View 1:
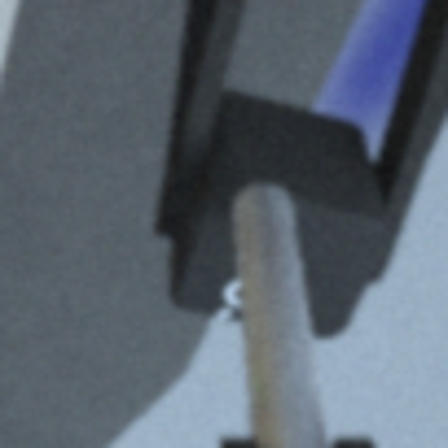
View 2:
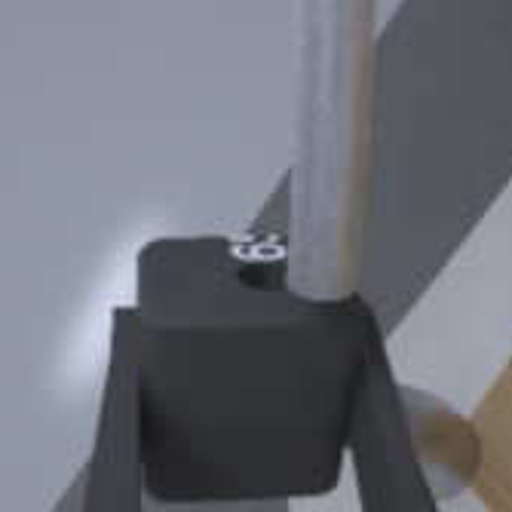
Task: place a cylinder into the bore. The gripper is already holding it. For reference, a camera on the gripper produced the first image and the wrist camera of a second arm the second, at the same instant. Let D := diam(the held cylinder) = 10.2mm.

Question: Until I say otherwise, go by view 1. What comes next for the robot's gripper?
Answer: Shift the cylinder 1.56 cm away from the camera. Then push it straight in.
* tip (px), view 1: (262,208)
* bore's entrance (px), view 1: (264,257)
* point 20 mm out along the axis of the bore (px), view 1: (269,326)
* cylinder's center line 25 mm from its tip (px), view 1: (272,296)
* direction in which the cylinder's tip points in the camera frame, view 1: [0.00, -0.72, 0.70]
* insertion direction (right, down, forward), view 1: [0.03, -0.72, 0.69]
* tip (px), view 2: (321,283)
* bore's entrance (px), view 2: (268,275)
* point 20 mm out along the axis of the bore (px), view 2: (274,162)
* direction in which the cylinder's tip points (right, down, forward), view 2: [0.04, 0.86, 0.52]
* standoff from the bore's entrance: 0.61 cm
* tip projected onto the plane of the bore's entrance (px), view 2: (317,319)
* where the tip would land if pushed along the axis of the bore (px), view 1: (260,189)
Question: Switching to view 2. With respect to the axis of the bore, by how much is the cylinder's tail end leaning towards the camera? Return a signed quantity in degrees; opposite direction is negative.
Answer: 1
